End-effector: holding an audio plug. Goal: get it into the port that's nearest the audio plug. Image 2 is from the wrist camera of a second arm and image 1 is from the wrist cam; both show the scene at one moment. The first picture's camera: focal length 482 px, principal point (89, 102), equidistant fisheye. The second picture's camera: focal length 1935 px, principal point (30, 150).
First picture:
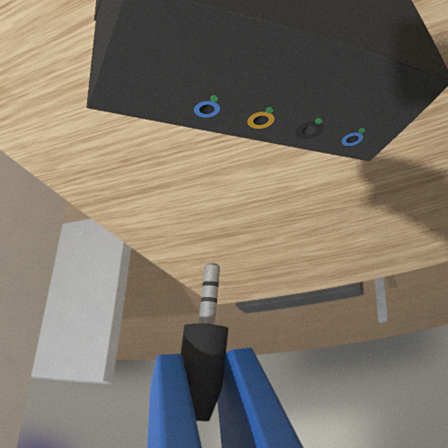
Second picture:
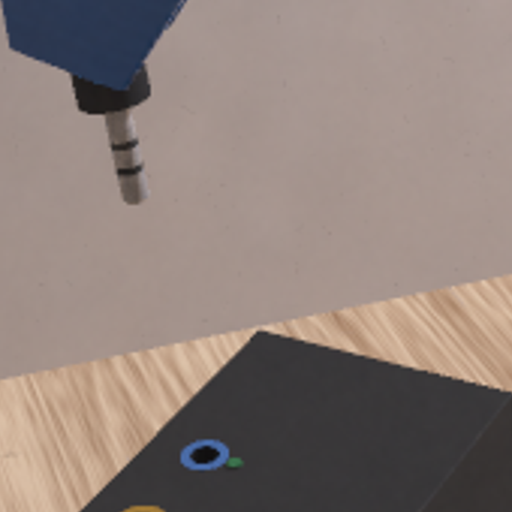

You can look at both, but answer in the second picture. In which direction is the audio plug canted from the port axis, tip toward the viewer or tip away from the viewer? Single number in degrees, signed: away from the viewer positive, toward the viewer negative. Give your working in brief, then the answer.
Tip at (136, 200)
10 mm back along its center line: (120, 128)
If it were straight, that would be at (125, 132)
The difference has a component of 4.6 px away from the viewer
At about 3.6 px/mm, that's 4.6 / 3.6 = 1.3 mm
Its back end leans asin(1.3 / 10) = 7° that way, so its tip points toward the viewer
Answer: -7

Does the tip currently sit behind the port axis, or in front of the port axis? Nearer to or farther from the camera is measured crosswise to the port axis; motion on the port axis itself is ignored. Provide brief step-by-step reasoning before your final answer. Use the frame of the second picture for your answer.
The second picture: tip at (136, 200), port at (204, 455)
The first picture: tip at (212, 264), port at (206, 109)
Let g be the gap along the axis, d the offset away from the second picture's camera, and s the offset to the right in the second picture
s ≈ -3.6 mm
In the second picture it looks 33.1 mm out along the axis: 0.8 g + 0.6 d = 33.1
In the first picture it looks -1.0 mm across the axis (right is positive): -0.98 d - 0.21 s = -1.0
Solving: g = 40.0 mm, d = 1.8 mm
Answer: Behind

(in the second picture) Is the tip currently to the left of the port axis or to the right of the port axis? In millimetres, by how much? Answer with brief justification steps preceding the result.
Tip at (136, 200), port at (204, 455)
Gap along the axis ≈ 40.0 mm
Pushed straight in, it lands at (177, 451)
Its miss has a component of 26.2 px to the left
Scale that way ≈ 7.31 px/mm
Offset = 26.2 / 7.31 = 3.6 mm
Answer: Left, 3.6 mm

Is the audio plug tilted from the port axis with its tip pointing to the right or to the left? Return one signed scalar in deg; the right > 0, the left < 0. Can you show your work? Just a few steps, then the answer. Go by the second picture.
Tip at (136, 200)
10 mm back along its center line: (120, 128)
If it were straight, that would be at (125, 132)
The difference has a component of 4.2 px to the left
At about 7.94 px/mm, that's 4.2 / 7.94 = 0.5 mm
Its back end leans asin(0.5 / 10) = 3° that way, so its tip points to the right
Answer: 3
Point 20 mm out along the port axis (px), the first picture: (212, 177)
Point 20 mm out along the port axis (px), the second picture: (185, 333)
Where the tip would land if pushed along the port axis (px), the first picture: (204, 118)

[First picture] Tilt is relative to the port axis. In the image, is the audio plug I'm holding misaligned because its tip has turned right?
Yes

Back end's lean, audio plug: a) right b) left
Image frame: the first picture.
b
